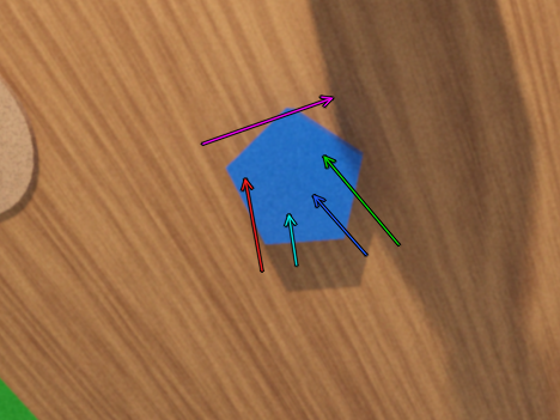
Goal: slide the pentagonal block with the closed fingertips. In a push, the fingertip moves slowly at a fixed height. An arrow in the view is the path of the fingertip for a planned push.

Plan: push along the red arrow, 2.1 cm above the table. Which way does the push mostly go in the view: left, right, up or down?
up

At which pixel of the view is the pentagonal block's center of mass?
[300, 181]

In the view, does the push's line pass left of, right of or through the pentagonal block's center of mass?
Left of it

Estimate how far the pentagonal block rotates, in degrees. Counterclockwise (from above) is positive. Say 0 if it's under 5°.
-38
